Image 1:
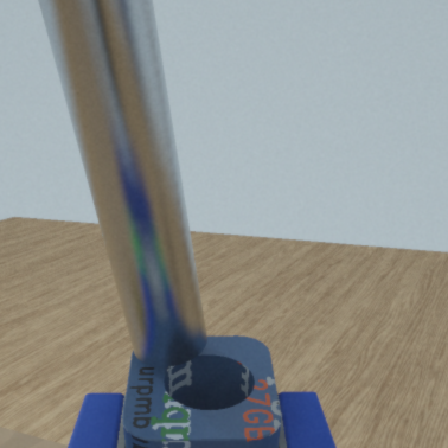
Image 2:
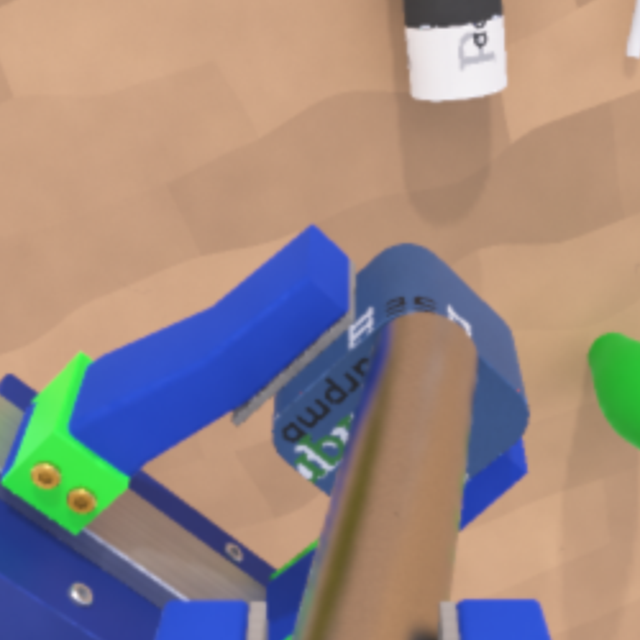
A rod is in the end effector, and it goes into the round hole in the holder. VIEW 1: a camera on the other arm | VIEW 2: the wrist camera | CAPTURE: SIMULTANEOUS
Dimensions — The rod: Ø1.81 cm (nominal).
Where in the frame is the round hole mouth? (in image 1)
(209, 380)
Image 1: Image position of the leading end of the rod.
(170, 342)
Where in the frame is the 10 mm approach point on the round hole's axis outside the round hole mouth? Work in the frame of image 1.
(209, 344)
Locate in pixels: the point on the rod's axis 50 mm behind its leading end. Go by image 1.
(124, 130)
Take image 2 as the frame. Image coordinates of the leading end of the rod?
(424, 363)
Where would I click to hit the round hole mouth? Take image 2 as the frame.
(408, 433)
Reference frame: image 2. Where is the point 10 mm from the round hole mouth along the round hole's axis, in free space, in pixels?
(410, 465)
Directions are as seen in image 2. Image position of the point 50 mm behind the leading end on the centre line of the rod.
(390, 531)
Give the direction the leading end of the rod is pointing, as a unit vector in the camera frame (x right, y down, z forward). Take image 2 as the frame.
[0.12, -0.59, 0.80]
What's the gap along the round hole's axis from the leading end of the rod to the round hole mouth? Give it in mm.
2.3 mm
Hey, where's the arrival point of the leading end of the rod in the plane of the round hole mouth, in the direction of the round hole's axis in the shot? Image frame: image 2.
(423, 356)
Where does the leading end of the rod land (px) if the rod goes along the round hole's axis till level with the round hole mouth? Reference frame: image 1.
(170, 350)
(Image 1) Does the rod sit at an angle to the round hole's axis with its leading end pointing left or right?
right
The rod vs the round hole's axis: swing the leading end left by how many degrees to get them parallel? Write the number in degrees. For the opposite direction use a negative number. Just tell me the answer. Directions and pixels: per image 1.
8
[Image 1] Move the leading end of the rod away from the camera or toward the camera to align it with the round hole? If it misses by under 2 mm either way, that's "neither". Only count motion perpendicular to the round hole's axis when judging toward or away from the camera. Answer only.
toward
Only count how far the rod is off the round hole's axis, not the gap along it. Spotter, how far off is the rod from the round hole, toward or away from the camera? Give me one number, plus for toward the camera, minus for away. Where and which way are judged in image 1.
-12.5 mm
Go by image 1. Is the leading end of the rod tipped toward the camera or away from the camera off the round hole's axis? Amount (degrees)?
away, 4°
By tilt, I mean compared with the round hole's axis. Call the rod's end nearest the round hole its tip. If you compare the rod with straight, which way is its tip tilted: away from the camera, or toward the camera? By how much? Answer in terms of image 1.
Away from the camera, 4 degrees
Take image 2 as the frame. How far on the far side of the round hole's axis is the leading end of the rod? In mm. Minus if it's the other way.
-14.9
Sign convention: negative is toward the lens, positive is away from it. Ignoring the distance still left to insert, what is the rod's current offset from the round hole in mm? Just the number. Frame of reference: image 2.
-14.9
